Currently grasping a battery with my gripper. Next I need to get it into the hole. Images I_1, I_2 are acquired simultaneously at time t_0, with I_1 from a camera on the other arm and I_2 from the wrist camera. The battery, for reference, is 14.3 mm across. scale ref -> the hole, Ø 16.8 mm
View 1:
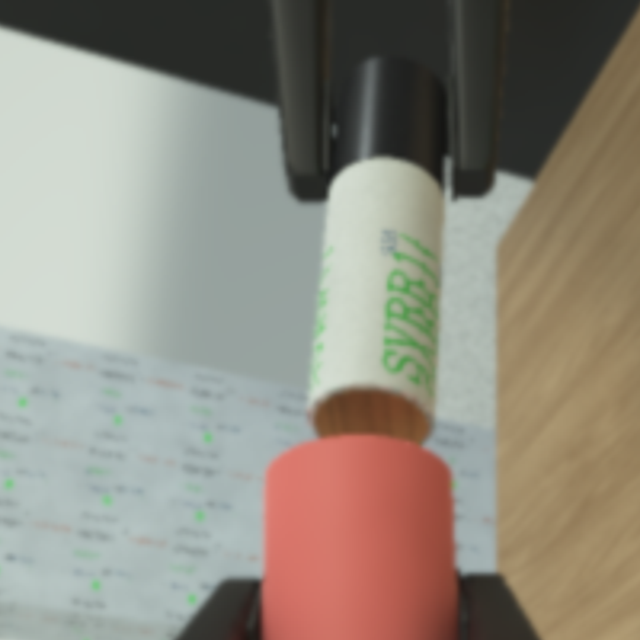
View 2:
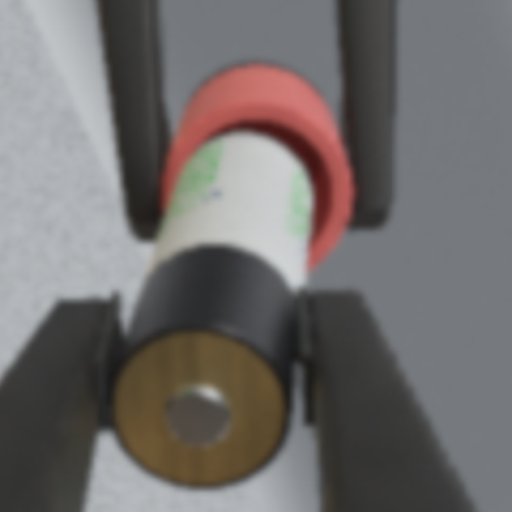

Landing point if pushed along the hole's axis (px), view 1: (371, 473)
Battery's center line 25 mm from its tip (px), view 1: (383, 251)

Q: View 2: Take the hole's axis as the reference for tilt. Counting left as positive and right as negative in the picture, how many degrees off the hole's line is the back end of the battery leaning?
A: 4°

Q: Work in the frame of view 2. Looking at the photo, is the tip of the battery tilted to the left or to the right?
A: To the right.
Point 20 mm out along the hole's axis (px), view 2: (257, 237)
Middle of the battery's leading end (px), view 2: (243, 199)
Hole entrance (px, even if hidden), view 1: (359, 477)
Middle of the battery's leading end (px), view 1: (371, 424)

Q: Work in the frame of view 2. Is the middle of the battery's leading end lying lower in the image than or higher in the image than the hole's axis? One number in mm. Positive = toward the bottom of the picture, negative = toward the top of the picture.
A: -0.8

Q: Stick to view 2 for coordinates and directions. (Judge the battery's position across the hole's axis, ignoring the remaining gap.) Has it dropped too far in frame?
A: No
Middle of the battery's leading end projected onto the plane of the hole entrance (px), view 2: (244, 187)
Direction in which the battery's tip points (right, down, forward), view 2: [0.01, -0.43, 0.90]
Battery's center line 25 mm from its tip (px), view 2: (225, 287)

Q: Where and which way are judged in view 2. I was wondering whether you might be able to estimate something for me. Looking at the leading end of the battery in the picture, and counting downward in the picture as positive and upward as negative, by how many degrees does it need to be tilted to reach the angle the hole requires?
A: +7°
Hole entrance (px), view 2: (257, 195)
